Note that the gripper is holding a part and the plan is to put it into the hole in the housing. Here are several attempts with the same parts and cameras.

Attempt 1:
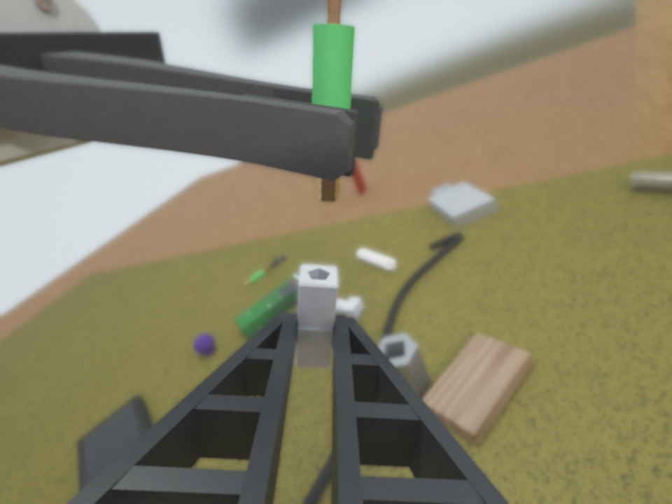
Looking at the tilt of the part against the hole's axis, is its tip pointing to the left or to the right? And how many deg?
Right, 2.1 deg
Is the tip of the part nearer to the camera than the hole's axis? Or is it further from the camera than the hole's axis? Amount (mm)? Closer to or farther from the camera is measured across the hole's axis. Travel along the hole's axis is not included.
Further, 2.3 mm
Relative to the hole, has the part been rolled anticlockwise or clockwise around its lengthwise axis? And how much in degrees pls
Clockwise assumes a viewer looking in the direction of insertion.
Clockwise, 2.0 deg
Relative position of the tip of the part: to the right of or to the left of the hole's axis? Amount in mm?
Right, 0.8 mm
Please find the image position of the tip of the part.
(328, 198)
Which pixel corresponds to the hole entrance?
(318, 274)
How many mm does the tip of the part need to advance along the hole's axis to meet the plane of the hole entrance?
16.4 mm

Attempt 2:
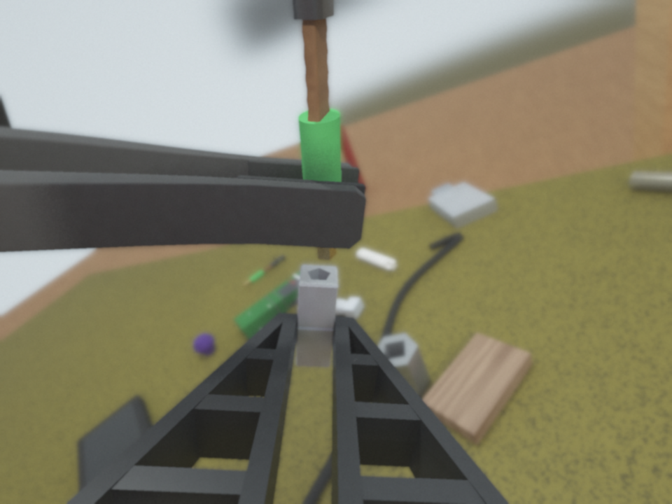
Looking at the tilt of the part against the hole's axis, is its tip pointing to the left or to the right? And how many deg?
Right, 5.7 deg
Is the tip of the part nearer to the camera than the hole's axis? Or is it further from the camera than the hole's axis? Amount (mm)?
Further, 1.6 mm
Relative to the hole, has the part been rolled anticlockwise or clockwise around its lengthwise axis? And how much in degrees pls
Clockwise, 15.0 deg
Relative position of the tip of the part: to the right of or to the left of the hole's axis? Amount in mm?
Right, 1.2 mm
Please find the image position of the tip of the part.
(326, 255)
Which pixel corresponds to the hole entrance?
(318, 274)
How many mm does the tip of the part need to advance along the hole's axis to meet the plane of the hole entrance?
3.9 mm

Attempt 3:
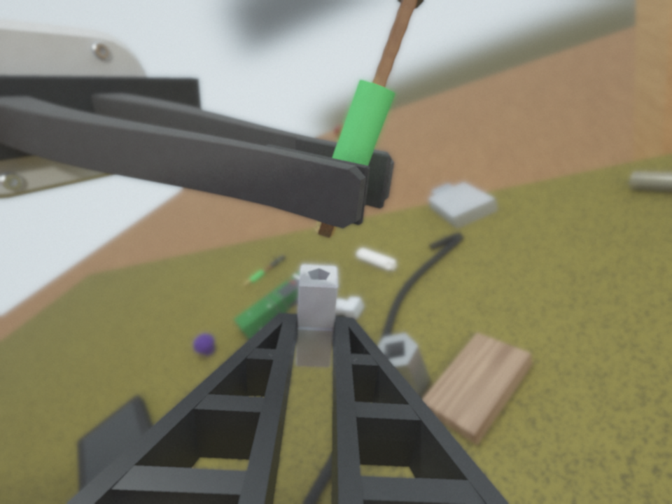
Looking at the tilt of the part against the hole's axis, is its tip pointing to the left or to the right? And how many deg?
Left, 15.1 deg
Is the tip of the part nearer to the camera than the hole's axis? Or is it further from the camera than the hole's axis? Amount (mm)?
Further, 1.0 mm
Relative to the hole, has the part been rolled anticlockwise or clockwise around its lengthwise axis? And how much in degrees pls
Clockwise, 2.4 deg
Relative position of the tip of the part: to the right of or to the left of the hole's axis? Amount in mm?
Right, 0.4 mm
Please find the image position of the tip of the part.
(323, 233)
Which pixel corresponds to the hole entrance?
(318, 274)
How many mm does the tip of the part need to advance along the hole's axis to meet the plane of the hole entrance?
9.3 mm

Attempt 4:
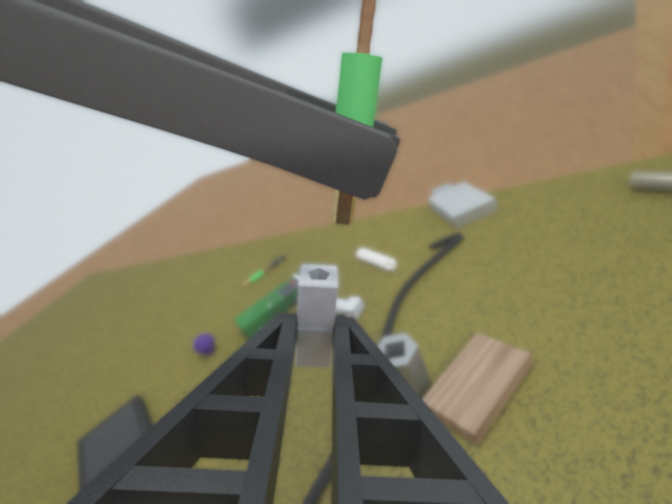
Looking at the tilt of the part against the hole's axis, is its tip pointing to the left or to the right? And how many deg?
Left, 1.3 deg
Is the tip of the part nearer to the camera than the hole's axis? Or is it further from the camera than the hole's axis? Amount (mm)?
Further, 0.1 mm
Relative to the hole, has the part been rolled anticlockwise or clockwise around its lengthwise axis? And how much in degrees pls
Clockwise, 2.3 deg
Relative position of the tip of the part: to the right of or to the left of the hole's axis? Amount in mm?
Right, 3.9 mm
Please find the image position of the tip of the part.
(342, 221)
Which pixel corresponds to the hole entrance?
(318, 274)
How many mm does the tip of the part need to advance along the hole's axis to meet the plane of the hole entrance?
12.7 mm

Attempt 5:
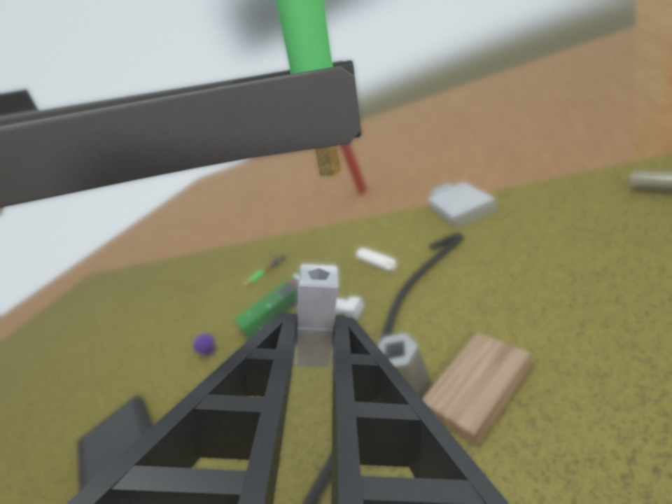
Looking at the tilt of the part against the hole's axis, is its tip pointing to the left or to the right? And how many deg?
Right, 13.4 deg
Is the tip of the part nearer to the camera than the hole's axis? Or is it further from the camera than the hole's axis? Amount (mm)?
Further, 1.7 mm
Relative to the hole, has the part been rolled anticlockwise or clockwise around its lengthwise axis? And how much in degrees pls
Clockwise, 18.9 deg
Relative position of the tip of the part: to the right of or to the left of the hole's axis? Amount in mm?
Right, 0.7 mm
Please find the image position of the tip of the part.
(329, 172)
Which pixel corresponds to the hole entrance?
(318, 274)
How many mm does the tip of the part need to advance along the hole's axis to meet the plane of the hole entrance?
21.8 mm

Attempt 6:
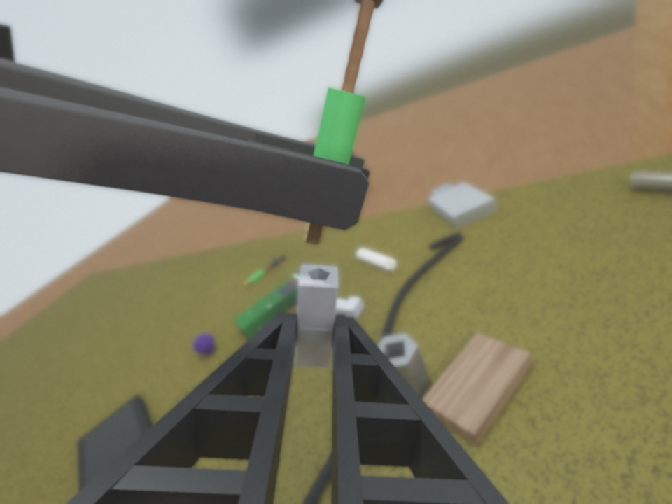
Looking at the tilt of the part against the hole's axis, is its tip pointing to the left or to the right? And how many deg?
Left, 9.1 deg
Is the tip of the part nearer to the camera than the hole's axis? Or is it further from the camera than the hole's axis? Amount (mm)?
Further, 1.2 mm
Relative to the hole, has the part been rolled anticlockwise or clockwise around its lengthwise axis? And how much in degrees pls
Clockwise, 0.8 deg
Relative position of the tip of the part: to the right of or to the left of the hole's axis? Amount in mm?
Left, 1.8 mm
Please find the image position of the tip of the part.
(312, 240)
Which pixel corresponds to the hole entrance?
(318, 274)
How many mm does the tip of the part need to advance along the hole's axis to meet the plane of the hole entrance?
7.4 mm

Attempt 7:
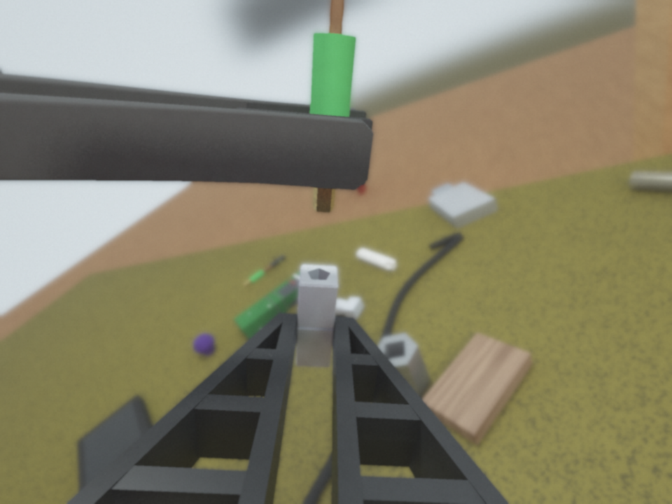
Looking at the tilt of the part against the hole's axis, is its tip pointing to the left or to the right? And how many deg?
0.0 deg
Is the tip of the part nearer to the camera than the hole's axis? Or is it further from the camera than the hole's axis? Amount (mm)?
0.0 mm
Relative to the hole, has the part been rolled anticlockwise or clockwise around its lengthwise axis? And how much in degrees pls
0.0 deg
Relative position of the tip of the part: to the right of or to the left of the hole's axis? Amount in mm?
0.0 mm
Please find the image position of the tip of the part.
(323, 209)
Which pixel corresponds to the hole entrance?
(318, 274)
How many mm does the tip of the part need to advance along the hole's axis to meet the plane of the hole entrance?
15.0 mm

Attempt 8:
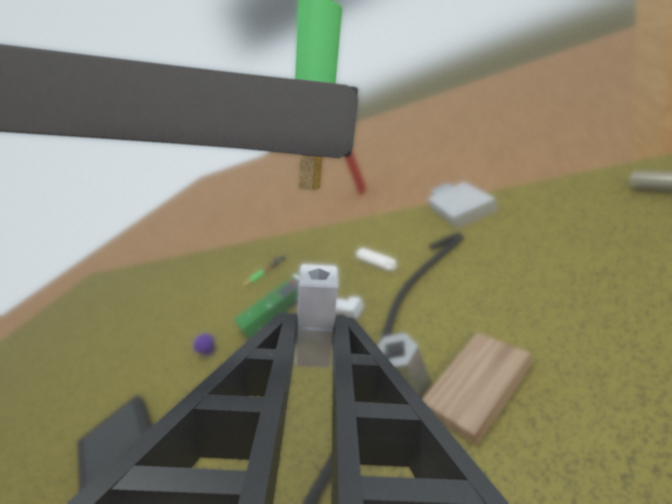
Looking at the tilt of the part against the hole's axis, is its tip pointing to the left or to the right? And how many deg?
Left, 1.2 deg
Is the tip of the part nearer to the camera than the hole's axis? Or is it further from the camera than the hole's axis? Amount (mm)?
Nearer, 0.1 mm
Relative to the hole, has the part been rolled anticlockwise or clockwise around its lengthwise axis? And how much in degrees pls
Clockwise, 16.6 deg
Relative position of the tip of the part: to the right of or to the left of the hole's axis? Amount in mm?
Left, 3.1 mm
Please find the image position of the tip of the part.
(308, 188)
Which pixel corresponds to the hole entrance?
(318, 274)
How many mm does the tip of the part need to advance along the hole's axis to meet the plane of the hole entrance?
19.1 mm
